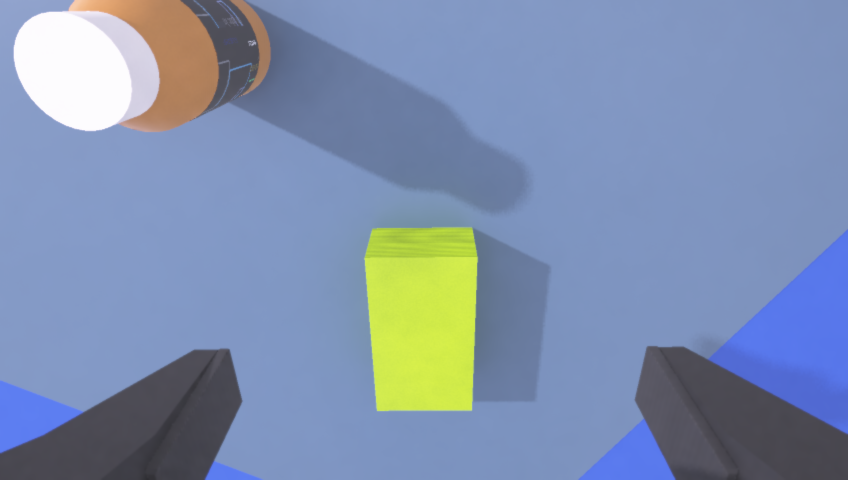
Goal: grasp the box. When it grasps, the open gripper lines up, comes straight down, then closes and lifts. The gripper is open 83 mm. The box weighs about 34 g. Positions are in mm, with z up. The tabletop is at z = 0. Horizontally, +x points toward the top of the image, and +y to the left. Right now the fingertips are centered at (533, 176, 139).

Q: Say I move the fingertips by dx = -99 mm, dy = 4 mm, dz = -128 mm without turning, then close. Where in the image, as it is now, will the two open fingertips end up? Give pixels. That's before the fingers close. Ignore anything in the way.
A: (346, 352) and (501, 351)

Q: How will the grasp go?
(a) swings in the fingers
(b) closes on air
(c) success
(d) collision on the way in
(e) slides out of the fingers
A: c

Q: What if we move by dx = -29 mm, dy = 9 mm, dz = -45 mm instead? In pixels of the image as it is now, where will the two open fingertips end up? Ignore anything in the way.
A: (276, 347) and (537, 346)

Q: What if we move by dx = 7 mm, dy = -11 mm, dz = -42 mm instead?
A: (325, 253) and (624, 250)
